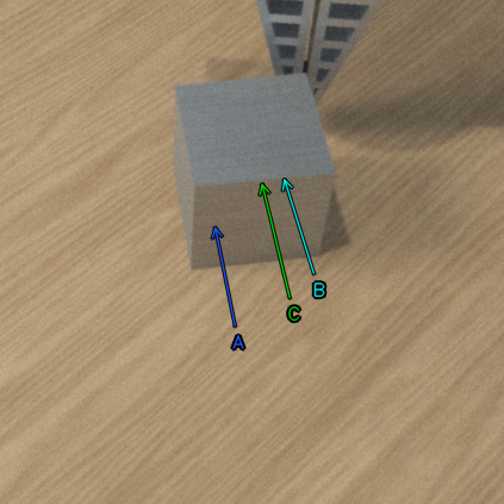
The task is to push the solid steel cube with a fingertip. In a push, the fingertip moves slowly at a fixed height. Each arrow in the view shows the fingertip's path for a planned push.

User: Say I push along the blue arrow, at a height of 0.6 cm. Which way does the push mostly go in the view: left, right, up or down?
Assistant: up

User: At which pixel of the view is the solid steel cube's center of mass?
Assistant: (247, 172)

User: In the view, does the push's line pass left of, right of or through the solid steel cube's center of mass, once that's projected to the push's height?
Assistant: Left of it

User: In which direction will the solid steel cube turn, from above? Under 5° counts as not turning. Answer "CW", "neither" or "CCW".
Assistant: CW
